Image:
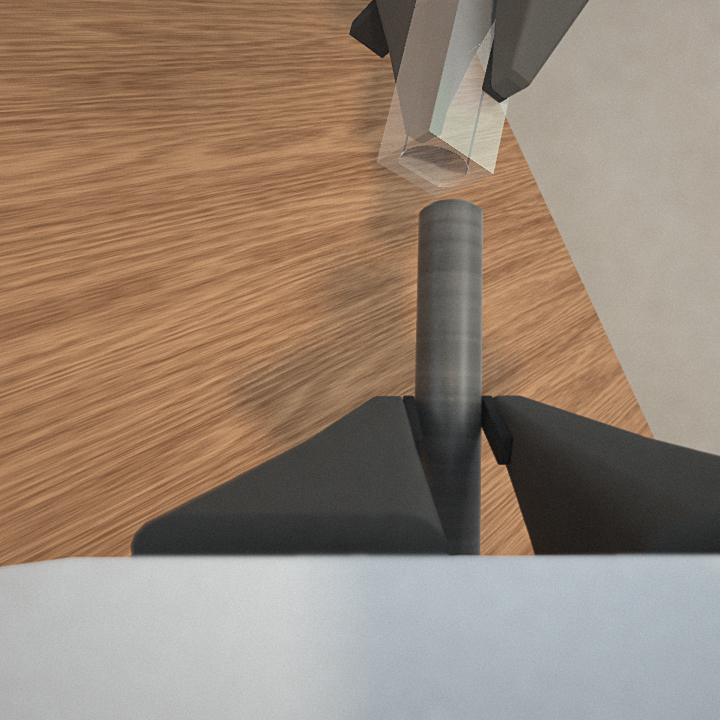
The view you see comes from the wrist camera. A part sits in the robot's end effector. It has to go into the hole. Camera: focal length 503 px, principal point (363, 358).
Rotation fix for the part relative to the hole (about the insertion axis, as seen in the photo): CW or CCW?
CW

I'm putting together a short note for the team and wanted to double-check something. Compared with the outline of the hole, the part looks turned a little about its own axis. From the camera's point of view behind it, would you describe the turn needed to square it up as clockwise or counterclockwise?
Clockwise

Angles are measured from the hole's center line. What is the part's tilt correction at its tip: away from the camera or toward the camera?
The tip needs 2° away from the camera.

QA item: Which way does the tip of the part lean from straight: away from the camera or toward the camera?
The tip leans 2° toward the camera.

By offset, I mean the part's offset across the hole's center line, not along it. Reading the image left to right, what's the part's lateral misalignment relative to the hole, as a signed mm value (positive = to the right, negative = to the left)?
+5.6 mm

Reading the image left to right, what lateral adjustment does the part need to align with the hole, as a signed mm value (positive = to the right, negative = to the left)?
-5.6 mm

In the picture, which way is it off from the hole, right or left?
right

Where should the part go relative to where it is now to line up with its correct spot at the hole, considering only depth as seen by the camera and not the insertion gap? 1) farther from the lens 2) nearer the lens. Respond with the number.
1

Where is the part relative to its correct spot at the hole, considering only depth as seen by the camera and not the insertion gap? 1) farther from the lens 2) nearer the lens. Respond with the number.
2

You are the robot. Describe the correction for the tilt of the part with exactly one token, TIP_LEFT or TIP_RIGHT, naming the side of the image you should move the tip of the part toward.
TIP_RIGHT

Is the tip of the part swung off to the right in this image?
No.

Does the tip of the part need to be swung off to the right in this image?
Yes.
